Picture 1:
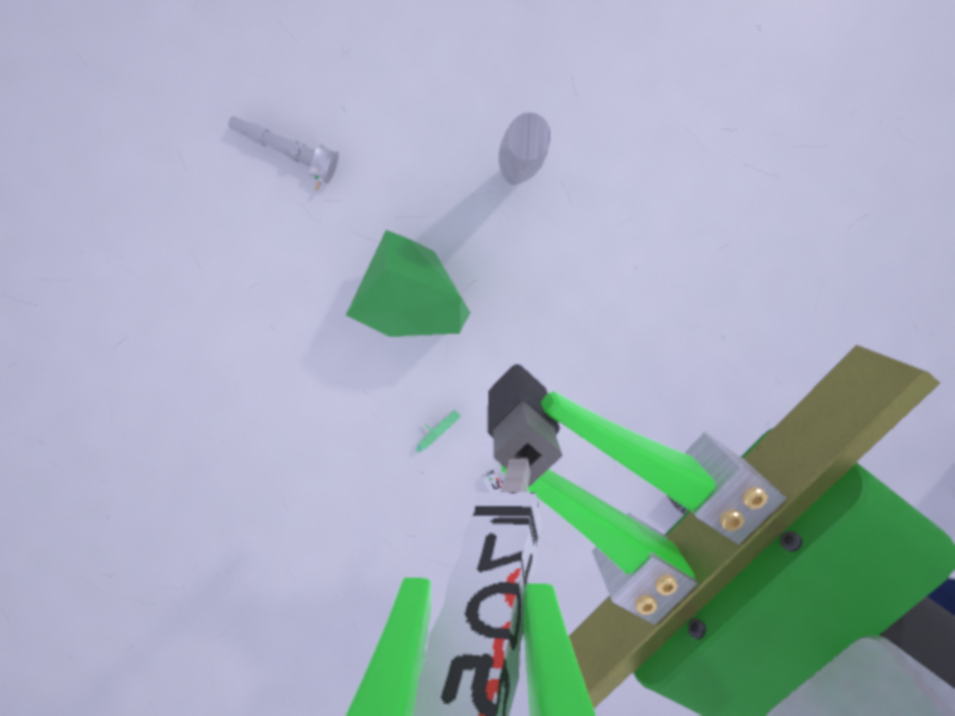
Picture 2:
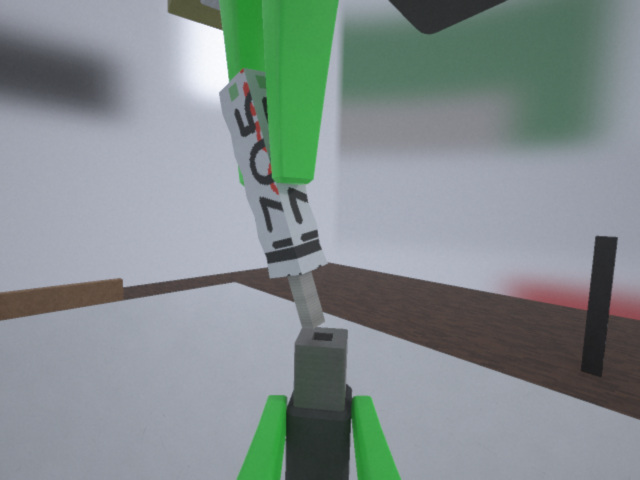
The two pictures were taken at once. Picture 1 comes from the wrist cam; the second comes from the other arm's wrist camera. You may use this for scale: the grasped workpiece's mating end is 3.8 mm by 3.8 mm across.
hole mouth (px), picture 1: (527, 455)
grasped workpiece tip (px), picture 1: (520, 466)
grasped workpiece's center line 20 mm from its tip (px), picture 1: (502, 538)
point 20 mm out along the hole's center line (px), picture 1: (536, 506)
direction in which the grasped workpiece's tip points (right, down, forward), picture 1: [0.23, -0.44, 0.87]
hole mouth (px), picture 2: (322, 336)
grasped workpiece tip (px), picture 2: (313, 325)
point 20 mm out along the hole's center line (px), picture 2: (325, 247)
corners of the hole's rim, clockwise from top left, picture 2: (314, 332), (333, 333), (331, 341), (311, 339)
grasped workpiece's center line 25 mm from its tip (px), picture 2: (283, 217)
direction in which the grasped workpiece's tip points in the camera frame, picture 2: [0.27, 0.96, 0.05]
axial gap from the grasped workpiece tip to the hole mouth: 2 mm
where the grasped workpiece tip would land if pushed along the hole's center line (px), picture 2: (313, 335)
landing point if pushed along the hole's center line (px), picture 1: (519, 461)
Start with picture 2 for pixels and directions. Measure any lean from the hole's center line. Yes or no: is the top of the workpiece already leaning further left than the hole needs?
yes
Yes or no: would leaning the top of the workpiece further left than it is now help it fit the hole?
no
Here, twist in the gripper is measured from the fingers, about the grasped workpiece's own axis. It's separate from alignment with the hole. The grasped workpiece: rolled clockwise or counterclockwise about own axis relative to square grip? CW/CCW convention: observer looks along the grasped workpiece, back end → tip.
counterclockwise
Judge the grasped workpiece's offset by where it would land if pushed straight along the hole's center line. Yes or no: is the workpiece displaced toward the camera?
No
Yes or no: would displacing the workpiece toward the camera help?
Yes
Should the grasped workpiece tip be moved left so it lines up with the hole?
no
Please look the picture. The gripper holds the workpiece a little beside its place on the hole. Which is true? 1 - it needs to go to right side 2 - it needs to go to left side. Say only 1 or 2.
1
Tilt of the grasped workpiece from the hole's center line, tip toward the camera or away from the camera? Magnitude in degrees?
2.3° toward
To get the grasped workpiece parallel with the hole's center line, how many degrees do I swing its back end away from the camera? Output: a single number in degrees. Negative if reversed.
-2.3
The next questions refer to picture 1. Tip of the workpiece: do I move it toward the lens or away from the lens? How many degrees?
Away from the lens, 10.6°
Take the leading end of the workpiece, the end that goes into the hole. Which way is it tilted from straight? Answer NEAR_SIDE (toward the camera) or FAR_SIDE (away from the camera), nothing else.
NEAR_SIDE
